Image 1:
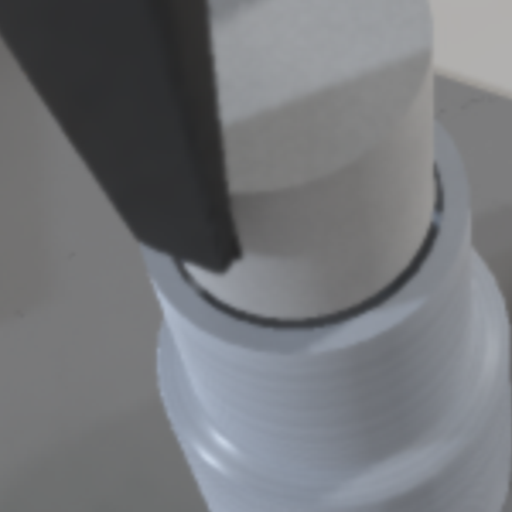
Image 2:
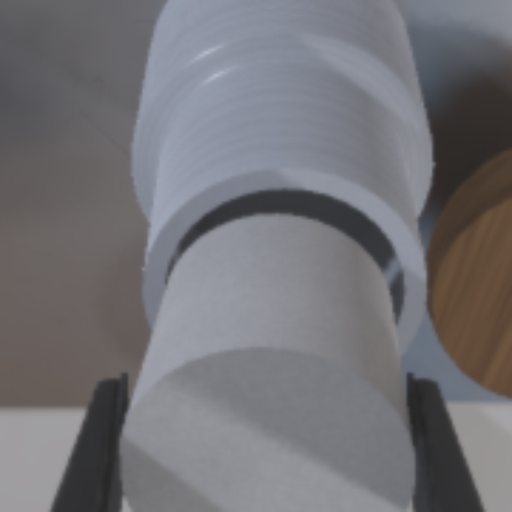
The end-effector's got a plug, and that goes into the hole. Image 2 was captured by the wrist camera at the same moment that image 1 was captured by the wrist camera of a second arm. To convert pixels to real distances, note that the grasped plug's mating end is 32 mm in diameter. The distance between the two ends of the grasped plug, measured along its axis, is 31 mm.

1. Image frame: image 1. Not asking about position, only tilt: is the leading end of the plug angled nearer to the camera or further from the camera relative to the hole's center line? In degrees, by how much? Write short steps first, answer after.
If it were straight, the plug would be seen about 33° from end-on
It's seen about 31° from end-on
Its back end leans 33 - 31 = 2° nearer to the camera, so its leading end points further from the camera
Final answer: 2° further
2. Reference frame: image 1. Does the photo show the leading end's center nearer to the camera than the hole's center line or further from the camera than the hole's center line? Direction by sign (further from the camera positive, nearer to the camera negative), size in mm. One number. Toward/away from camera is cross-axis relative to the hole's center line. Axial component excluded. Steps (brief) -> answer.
Image 1: leading end at [300, 197], hole at [302, 204]
Image 2: leading end at [277, 312], hole at [284, 292]
Let g be the gap along the axis, d the offset away from image 1's camera, and s the offset to the right in image 1
s ≈ 0.0 mm
In image 1 it looks 0.9 mm out along the axis: 0.54 g + 0.84 d = 0.9
In image 2 it looks 2.5 mm out along the axis: 0.56 g - 0.49 d + 0.67 s = 2.5
Solving: g = 3.5 mm, d = -1.2 mm
Final answer: -1.2
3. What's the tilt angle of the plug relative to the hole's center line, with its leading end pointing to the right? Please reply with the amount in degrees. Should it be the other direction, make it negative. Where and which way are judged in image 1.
+2
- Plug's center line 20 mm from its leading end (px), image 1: [274, 101]
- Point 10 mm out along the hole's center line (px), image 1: [292, 156]
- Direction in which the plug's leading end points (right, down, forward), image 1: [0.04, 0.43, 0.90]
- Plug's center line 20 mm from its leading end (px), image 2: [270, 409]
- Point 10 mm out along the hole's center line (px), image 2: [285, 337]
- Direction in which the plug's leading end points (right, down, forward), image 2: [0.05, -0.42, 0.91]
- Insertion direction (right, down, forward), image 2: [0.00, -0.42, 0.91]
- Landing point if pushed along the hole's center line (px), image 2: [277, 297]
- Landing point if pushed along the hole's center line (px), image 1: [303, 213]
